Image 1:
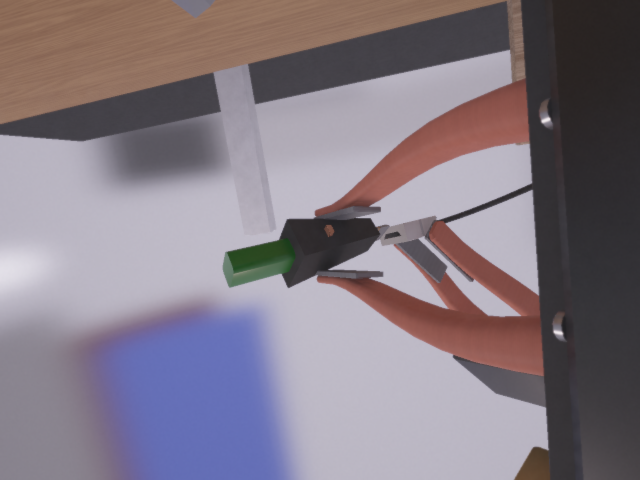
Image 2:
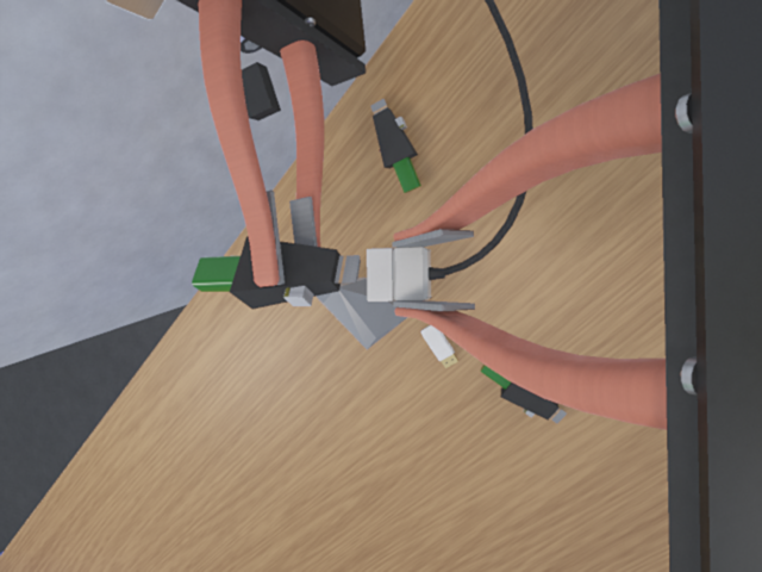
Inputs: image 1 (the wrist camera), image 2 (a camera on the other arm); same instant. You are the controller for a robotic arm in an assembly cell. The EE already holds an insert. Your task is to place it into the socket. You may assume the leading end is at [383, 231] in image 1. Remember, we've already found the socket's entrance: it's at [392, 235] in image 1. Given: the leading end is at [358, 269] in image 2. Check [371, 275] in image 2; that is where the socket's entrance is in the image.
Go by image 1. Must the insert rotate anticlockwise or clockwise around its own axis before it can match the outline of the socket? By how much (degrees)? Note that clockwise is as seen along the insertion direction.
27 degrees clockwise
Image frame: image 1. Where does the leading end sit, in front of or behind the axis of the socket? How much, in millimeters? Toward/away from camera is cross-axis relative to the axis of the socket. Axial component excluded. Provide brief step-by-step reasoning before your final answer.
Image 1: leading end at [383, 231], socket at [392, 235]
Image 2: leading end at [358, 269], socket at [371, 275]
Let g be the gap along the axis, d the offset away from image 1's camera, and s the offset downward in image 1
s ≈ -3.0 mm
In image 1 it looks 3.4 mm out along the axis: 0.77 g + 0.64 d + 0.01 s = 3.4
In image 2 it looks -2.4 mm across the axis (down is positive): 1.0 d - 0.04 s = -2.4
Solving: g = 6.5 mm, d = -2.5 mm
Answer: 2.5 mm in front
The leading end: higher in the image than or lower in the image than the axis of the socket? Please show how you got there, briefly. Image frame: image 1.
Leading end at [383, 231], socket at [392, 235]
Gap along the axis ≈ 6.6 mm
Pushed straight in, it lands at [393, 228]
Its miss has a component of 5.9 px toward the top of the picture
Scale that way ≈ 1.97 px/mm
Offset = 5.9 / 1.97 = 3.0 mm
Answer: higher
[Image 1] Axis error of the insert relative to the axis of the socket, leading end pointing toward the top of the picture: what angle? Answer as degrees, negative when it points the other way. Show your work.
Leading end at [383, 231]
50 mm back along its center line: [294, 253]
If it were straight, that would be at [294, 253]
The difference has a component of 0.0 px toward the bottom of the picture
At about 2.32 px/mm, that's 0.0 / 2.32 = 0.0 mm
Its tail end leans asin(0.0 / 50) = 0° that way
Answer: 0
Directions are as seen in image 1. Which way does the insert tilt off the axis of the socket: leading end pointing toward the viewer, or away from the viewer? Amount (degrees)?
0 degrees
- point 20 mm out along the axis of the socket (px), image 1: [360, 243]
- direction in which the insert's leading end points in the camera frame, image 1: [0.85, -0.20, 0.48]
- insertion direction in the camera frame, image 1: [0.85, -0.20, 0.48]
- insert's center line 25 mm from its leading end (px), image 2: [304, 271]
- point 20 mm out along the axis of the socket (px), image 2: [326, 276]
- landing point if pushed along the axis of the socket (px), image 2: [373, 269]
